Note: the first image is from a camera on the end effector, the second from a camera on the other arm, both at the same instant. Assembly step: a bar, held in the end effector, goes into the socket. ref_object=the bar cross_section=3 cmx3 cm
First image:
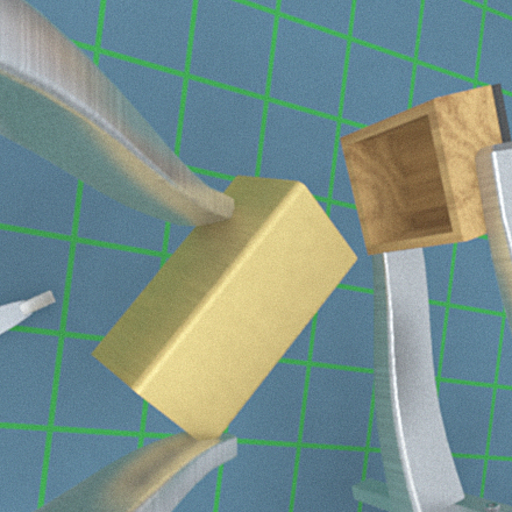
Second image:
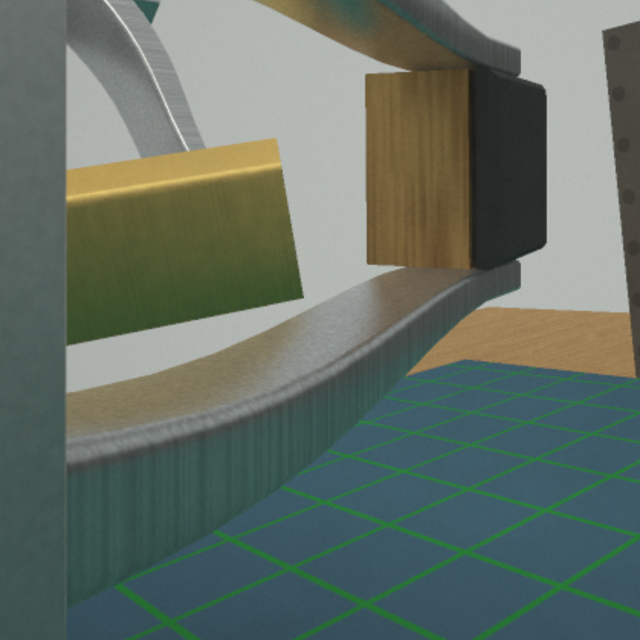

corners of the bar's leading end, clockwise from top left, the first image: (233, 174), (301, 181), (360, 261), (290, 244)
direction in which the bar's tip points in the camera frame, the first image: [0.62, -0.78, 0.11]
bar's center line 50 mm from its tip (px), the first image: (181, 360)
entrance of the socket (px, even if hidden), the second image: (405, 168)
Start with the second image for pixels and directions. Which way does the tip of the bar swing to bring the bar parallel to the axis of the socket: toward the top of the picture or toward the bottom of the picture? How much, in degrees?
down, 10 degrees
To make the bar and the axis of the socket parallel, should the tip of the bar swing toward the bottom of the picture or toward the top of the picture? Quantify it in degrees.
down, 10 degrees
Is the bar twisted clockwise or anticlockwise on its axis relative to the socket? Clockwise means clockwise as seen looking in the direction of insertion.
clockwise
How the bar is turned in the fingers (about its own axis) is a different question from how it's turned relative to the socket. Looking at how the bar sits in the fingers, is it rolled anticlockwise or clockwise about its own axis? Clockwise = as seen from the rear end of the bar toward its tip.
clockwise
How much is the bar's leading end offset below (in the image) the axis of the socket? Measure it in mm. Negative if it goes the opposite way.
10.2
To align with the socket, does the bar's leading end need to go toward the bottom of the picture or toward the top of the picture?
up
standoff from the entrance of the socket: 28.2 mm
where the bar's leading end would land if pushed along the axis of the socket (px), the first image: (371, 193)
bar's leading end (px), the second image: (289, 214)
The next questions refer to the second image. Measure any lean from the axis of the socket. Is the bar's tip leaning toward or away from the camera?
It's leaning away from the camera.
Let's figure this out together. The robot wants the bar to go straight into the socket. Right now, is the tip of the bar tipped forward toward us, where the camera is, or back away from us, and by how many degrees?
Back away from us, 33 degrees.
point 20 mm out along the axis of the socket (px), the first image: (342, 202)
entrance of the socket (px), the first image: (396, 185)
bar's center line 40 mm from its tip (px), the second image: (97, 247)
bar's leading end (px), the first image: (295, 217)
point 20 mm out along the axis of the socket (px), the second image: (322, 168)
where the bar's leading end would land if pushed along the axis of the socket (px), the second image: (404, 216)
